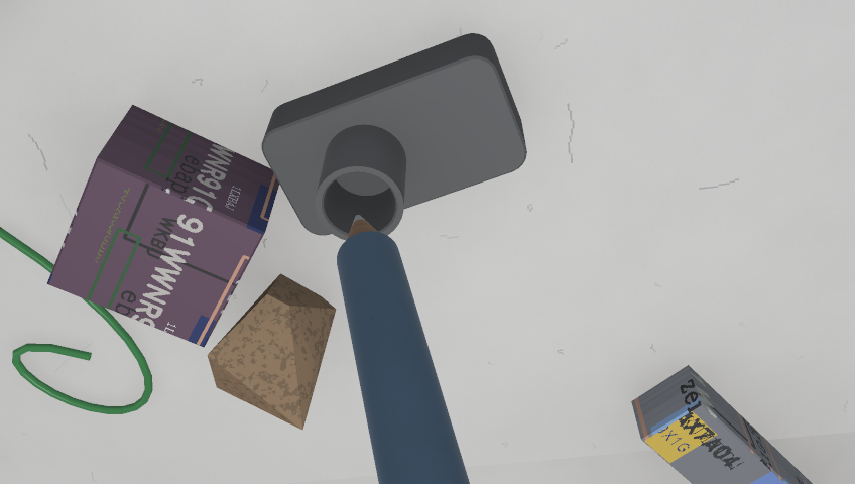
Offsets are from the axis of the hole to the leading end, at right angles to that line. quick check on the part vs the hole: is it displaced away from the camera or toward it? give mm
away from the camera, 2.6 mm

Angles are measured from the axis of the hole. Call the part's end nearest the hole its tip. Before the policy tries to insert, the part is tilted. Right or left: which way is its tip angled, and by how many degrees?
Left, 11 degrees

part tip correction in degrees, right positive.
11

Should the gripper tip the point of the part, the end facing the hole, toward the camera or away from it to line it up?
Toward the camera
